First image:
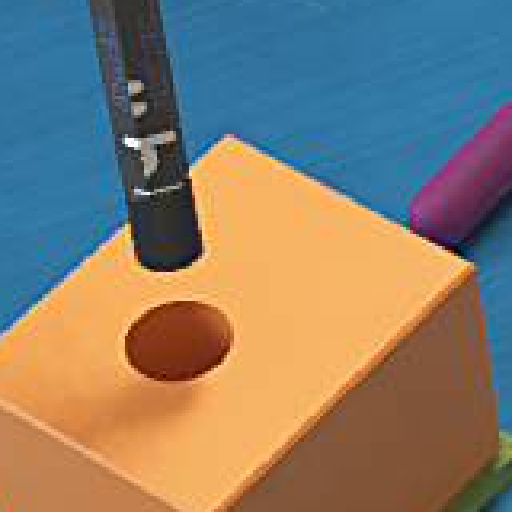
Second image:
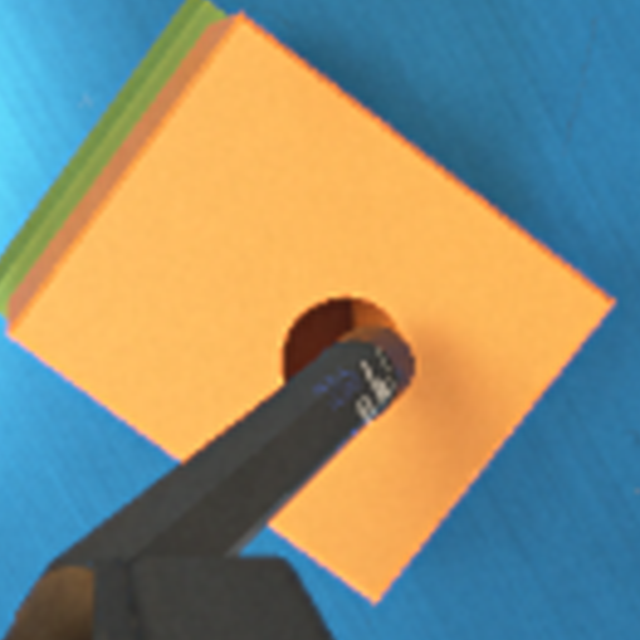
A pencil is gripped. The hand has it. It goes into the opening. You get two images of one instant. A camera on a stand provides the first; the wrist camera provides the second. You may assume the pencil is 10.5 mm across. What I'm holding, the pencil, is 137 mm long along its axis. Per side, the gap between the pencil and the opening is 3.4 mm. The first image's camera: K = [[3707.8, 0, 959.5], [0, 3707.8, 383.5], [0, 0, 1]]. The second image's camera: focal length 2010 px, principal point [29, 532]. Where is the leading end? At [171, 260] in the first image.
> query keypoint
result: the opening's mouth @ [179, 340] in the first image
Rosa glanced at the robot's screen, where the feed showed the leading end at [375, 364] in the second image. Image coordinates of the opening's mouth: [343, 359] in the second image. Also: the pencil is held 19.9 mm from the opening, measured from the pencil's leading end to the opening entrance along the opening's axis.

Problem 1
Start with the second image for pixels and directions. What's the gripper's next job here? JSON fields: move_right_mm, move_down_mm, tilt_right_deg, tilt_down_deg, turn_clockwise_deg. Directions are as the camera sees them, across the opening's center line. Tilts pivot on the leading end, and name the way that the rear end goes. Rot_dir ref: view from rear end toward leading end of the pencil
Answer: {"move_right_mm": -1.0, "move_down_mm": 2.0, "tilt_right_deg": 21, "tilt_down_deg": -3, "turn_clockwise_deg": 0}
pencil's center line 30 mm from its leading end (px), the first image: [138, 82]
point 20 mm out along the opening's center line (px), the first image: [158, 255]
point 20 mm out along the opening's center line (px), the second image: [367, 379]
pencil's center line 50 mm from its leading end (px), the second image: [280, 447]
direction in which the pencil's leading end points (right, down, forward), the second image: [0.36, -0.25, 0.90]
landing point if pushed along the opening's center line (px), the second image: [350, 345]
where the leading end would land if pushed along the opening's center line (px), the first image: [190, 345]

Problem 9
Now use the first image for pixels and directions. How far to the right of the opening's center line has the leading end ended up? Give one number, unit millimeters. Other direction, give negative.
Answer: 1.6

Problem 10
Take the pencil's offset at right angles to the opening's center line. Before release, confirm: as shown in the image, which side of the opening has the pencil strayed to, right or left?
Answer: Right

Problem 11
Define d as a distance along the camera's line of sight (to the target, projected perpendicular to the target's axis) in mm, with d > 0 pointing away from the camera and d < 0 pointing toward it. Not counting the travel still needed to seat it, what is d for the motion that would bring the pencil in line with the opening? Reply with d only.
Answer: 1.5
